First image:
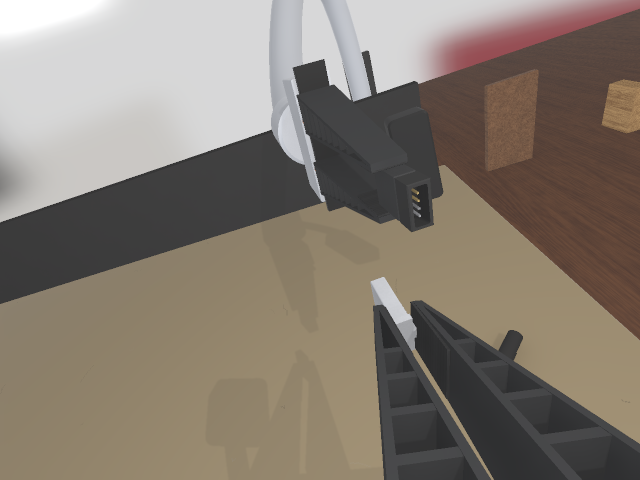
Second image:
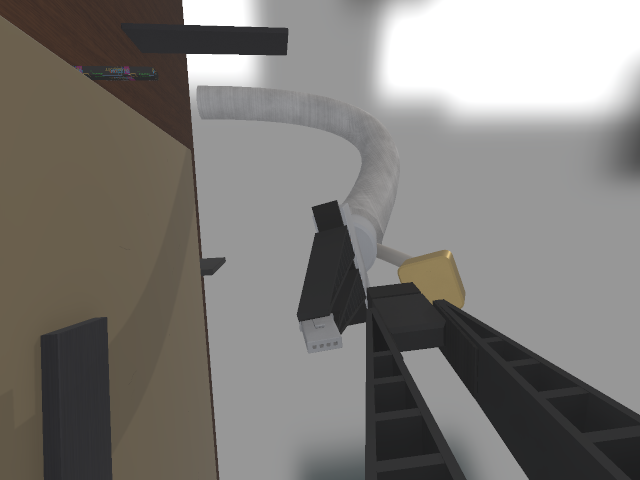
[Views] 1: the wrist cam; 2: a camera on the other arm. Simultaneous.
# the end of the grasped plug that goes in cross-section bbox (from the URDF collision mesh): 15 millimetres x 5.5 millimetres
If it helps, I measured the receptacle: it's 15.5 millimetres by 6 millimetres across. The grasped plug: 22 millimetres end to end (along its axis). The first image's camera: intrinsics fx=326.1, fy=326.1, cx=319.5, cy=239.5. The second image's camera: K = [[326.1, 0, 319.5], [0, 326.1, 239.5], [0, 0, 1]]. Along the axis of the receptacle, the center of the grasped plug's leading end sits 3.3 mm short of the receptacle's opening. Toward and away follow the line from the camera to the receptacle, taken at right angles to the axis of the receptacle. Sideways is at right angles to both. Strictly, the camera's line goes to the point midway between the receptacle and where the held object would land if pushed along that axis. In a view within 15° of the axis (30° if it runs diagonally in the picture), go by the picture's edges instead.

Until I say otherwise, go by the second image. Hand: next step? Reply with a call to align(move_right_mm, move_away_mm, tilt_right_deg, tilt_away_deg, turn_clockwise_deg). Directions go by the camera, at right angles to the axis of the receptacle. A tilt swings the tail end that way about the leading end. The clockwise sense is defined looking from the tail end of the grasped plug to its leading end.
align(31.6, -14.8, 7, 1, 2)
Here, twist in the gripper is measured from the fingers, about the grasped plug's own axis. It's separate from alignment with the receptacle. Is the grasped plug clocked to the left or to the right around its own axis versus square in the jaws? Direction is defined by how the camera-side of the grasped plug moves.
right
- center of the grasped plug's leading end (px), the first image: (379, 292)
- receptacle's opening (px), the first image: (421, 206)
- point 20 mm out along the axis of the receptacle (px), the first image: (454, 229)
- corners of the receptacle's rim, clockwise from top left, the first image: (411, 188), (427, 183), (430, 223), (415, 228)
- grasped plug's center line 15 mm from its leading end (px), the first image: (396, 322)
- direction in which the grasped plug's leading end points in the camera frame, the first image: [-0.24, -0.54, 0.80]
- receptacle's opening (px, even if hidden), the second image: (389, 294)
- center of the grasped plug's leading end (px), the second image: (325, 345)
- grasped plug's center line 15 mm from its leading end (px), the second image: (318, 327)
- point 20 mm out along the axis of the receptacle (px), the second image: (378, 276)
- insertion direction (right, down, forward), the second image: [0.06, 0.26, -0.96]
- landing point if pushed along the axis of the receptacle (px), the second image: (325, 349)
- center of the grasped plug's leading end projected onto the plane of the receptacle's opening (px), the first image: (376, 287)
